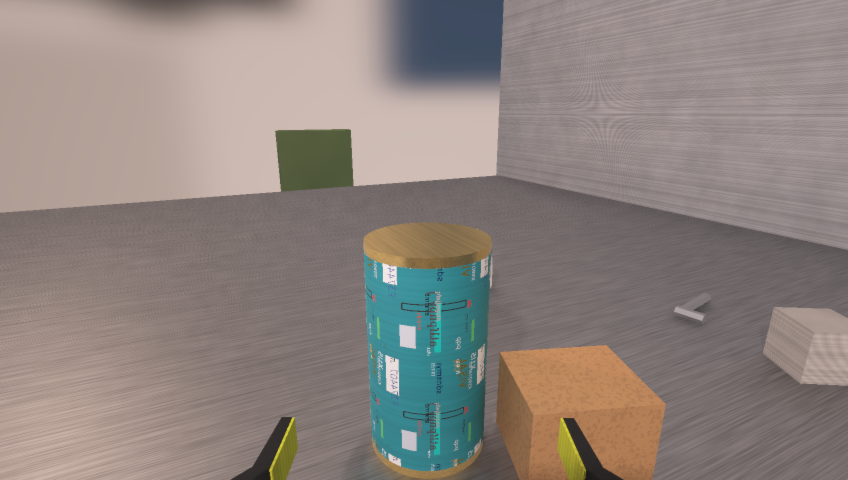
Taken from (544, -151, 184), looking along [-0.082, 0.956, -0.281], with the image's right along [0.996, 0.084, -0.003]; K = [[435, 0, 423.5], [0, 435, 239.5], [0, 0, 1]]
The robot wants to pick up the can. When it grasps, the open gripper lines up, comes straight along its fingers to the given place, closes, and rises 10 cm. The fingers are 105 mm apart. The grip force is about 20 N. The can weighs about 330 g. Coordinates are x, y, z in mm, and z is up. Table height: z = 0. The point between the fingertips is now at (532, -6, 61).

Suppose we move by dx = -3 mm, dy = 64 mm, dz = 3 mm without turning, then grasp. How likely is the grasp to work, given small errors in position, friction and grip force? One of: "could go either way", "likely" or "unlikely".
likely
